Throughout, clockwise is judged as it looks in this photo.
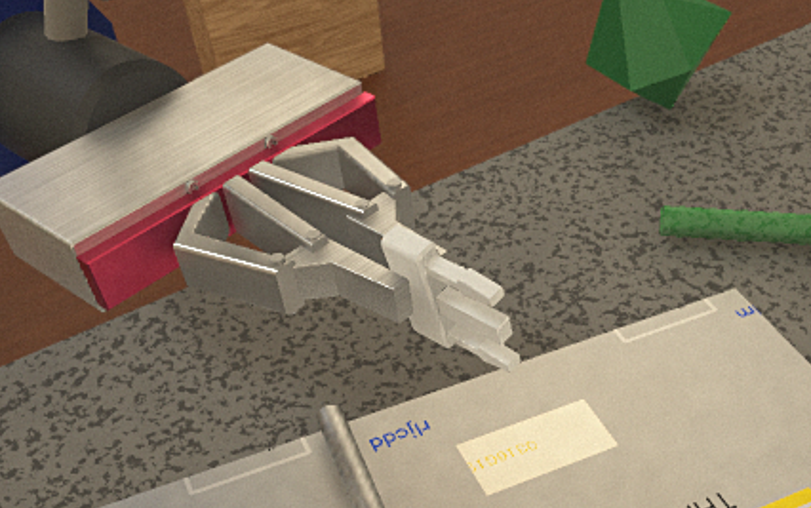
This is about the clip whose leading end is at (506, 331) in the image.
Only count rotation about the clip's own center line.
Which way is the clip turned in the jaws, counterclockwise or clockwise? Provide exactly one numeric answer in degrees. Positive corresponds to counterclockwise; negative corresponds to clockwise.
12
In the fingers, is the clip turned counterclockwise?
yes
